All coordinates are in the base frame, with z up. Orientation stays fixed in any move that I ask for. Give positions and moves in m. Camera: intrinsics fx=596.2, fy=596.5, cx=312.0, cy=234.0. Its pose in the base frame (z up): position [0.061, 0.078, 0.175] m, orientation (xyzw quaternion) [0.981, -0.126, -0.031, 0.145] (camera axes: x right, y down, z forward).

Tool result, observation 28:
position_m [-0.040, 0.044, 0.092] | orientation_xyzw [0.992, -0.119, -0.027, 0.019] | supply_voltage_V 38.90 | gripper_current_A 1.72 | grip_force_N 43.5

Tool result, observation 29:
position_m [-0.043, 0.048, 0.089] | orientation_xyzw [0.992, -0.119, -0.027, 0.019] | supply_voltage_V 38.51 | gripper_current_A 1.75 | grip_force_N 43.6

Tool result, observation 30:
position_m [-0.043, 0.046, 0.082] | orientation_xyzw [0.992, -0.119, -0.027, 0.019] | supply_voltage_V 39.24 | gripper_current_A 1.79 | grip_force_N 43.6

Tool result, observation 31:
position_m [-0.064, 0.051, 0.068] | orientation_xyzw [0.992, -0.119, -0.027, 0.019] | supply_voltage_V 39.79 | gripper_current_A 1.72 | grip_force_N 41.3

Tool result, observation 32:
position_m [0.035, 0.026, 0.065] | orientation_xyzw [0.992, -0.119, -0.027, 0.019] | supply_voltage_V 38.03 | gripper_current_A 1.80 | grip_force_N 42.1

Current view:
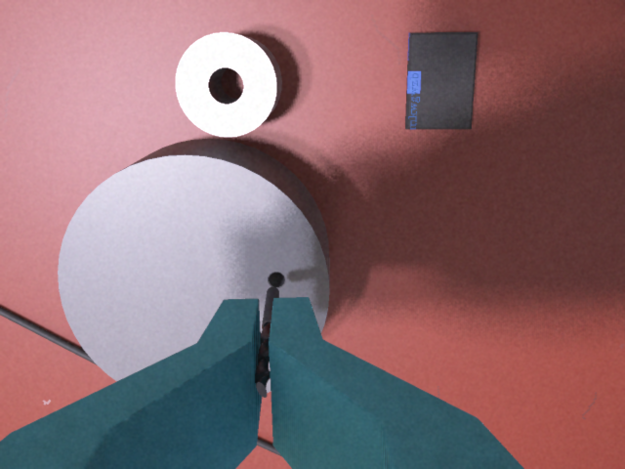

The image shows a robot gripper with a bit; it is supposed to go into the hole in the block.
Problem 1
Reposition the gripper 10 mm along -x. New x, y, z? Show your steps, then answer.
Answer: Now at [0.035, 0.026, 0.065]
Move by [-0.010, 0.000, 0.000]
x: 0.035 - 0.010 = 0.025
y: 0.026 + 0.000 = 0.026
z: 0.065 + 0.000 = 0.065
Final answer: [0.025, 0.026, 0.065]

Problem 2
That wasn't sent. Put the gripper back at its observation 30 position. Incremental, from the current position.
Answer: [-0.078, 0.020, 0.017]
